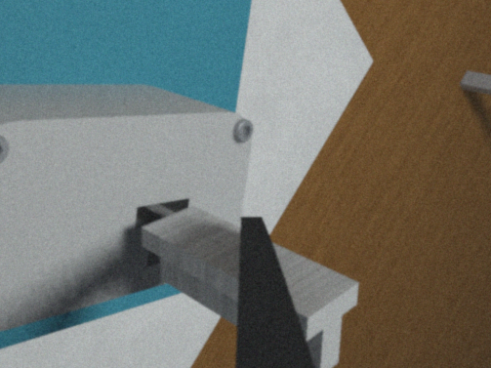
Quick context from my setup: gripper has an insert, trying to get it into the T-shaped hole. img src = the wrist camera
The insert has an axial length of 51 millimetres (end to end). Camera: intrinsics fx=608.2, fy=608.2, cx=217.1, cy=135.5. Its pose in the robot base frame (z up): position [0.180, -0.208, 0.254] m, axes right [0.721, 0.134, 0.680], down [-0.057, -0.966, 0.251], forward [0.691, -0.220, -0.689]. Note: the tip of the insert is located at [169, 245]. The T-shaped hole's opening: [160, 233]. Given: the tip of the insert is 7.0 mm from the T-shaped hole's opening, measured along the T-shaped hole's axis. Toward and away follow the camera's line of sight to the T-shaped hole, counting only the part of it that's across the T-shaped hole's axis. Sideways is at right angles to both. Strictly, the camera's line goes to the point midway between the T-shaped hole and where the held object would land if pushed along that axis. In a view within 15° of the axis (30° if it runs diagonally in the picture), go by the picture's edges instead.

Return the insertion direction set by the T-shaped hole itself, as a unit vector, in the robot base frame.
[0.00, 0.00, -1.00]
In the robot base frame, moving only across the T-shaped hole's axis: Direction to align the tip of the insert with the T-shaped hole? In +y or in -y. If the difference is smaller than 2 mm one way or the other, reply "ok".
ok
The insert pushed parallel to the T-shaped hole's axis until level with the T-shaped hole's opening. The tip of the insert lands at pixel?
[152, 235]
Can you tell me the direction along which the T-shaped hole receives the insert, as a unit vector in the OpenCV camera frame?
[-0.68, -0.25, 0.69]
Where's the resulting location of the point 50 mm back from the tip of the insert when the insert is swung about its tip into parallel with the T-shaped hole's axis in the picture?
[324, 338]
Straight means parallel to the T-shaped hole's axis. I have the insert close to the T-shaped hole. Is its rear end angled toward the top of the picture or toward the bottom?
Top
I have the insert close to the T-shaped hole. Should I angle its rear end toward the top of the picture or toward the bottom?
Bottom
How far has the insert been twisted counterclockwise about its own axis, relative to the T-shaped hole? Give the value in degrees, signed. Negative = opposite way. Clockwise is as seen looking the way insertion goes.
10
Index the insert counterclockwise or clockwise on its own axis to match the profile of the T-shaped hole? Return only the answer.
Clockwise
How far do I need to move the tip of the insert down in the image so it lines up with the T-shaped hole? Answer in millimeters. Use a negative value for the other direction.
-1.6
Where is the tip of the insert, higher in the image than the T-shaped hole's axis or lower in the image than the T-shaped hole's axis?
Lower
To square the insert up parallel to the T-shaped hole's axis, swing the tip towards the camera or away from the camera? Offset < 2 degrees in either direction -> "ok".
ok
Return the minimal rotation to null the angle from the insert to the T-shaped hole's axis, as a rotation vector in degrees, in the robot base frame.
[1, -2, 0]
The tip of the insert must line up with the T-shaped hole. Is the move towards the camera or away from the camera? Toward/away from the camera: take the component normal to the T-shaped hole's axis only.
Away
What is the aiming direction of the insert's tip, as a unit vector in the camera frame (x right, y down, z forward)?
[-0.70, -0.24, 0.67]
